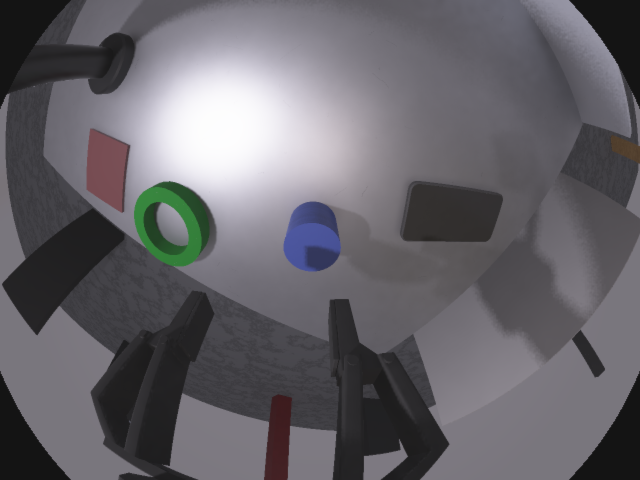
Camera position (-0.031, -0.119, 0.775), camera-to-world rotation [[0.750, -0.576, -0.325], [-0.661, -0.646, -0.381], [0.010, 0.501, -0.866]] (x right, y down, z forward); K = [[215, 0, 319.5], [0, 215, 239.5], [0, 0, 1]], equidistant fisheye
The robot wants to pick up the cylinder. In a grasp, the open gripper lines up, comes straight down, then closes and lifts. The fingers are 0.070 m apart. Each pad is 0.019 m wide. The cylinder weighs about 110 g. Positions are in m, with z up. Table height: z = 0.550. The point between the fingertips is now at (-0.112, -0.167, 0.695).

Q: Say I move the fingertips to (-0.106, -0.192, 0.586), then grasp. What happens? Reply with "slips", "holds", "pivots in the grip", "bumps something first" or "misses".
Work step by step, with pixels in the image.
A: Open fingertips: (275, 235) and (344, 236)
Their height above the table: 0.036 m
Way in: clear.
The fingers overlap it by 0.020 m from their tips.
Width at the pads: 0.052 m
Once gripped, the pads press on it head-on.
Weight: about 110 g
Center of mass: (312, 234), 0.003 m horizontally from the middle of where it's gripped
The pads can hold that.
Answer: holds

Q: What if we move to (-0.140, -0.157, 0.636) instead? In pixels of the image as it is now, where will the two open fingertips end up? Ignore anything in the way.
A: (212, 259) and (291, 262)

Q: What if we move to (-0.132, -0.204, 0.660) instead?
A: (251, 307) and (338, 310)

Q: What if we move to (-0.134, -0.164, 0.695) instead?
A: (192, 313) and (297, 323)

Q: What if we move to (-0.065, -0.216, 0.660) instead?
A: (323, 274) and (417, 273)

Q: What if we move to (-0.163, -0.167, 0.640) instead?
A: (207, 282) and (280, 287)

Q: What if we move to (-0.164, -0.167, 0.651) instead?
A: (202, 291) and (277, 297)

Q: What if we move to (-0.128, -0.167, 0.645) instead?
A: (224, 267) and (310, 270)

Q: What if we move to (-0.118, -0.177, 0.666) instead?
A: (231, 285) and (329, 289)
